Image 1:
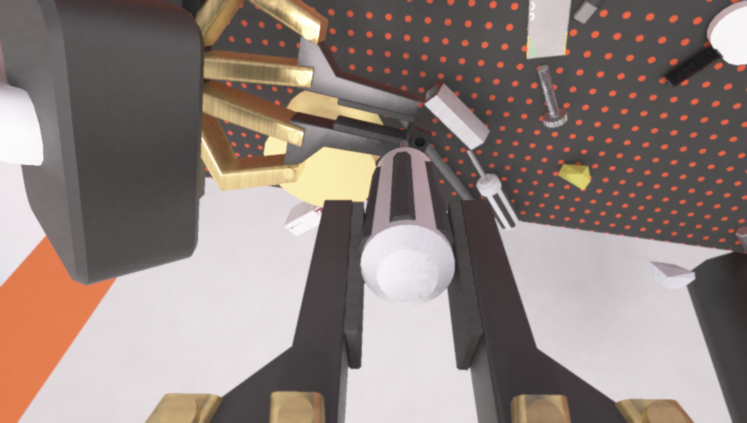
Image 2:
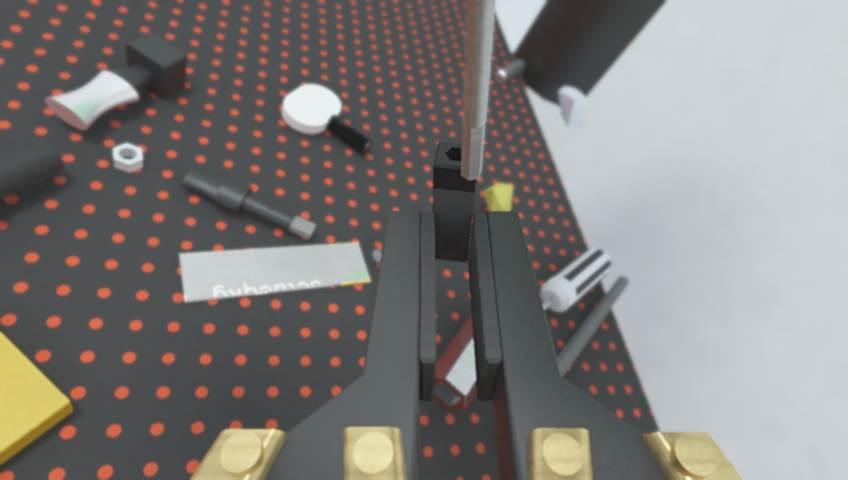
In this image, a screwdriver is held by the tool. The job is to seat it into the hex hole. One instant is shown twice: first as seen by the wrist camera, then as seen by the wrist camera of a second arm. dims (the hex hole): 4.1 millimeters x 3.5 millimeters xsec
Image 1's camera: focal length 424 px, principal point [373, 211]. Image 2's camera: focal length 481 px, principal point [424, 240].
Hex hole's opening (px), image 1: [419, 142]
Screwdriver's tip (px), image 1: [404, 144]
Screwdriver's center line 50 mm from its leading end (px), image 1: [405, 197]
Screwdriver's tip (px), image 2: [471, 174]
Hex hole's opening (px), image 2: [457, 154]
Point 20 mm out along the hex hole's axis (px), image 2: [465, 34]
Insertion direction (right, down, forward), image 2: [0.00, 0.66, 0.75]
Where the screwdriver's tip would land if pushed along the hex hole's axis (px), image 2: [471, 175]
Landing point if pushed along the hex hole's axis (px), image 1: [404, 144]
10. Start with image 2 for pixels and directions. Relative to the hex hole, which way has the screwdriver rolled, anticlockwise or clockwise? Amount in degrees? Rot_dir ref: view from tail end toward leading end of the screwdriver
Anticlockwise, 20.8°
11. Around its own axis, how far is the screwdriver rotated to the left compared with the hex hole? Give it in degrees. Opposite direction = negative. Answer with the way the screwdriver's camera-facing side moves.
-20.8
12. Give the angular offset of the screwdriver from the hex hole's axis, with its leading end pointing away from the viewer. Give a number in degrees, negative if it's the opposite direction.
1.4
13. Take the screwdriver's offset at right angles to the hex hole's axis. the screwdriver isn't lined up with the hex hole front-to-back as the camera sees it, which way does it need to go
back, away from the camera
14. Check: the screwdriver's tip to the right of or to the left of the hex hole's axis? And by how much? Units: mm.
Right, 2 mm
